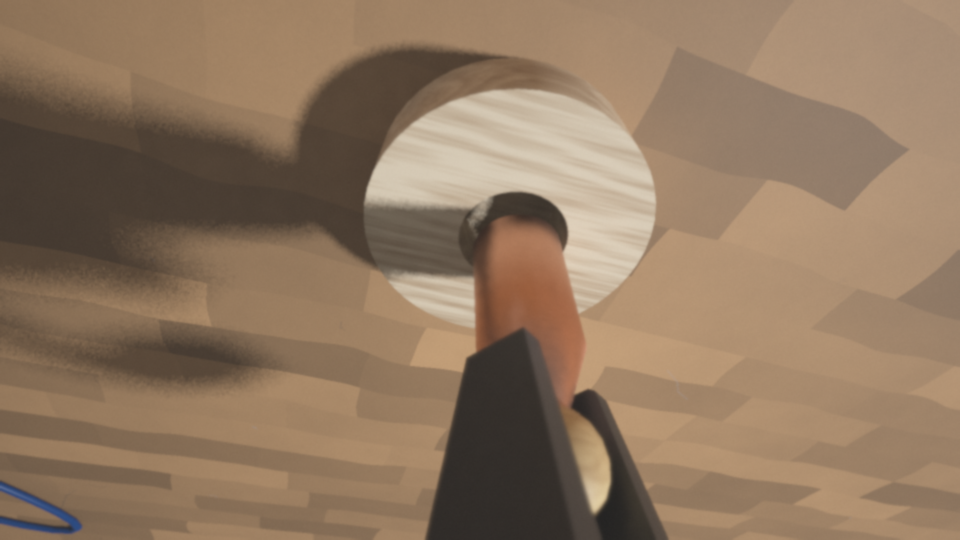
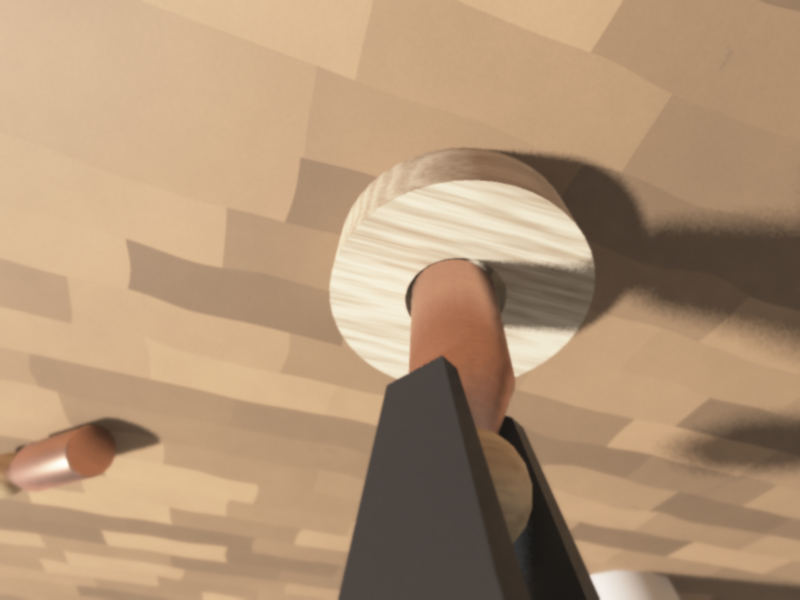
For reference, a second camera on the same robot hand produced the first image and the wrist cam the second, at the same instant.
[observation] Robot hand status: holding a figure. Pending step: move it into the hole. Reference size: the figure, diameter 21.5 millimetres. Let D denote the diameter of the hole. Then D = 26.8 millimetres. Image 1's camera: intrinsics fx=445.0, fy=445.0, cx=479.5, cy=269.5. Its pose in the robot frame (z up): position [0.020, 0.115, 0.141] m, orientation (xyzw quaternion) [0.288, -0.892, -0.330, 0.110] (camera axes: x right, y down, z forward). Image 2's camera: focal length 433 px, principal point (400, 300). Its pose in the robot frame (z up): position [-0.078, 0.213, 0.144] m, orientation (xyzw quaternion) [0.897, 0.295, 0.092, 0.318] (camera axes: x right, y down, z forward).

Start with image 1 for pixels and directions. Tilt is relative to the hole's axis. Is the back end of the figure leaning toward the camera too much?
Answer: No

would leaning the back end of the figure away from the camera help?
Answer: no

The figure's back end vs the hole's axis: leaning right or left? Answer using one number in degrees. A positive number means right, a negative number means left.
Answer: 1

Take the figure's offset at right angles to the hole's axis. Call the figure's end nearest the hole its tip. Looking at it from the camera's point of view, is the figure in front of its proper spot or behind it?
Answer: behind

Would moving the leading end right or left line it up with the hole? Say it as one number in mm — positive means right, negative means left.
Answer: -0.5
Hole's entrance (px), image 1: (513, 239)
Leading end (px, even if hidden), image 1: (516, 249)
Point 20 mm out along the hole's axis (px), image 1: (519, 296)
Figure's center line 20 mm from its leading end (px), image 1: (524, 308)
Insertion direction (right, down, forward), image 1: [-0.01, -0.65, 0.76]
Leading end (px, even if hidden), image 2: (453, 293)
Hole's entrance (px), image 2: (455, 300)
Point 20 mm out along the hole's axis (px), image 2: (462, 354)
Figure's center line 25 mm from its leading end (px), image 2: (459, 362)
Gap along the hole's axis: 0.6 mm
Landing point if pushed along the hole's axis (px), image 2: (452, 292)
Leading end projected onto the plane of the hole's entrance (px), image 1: (516, 247)
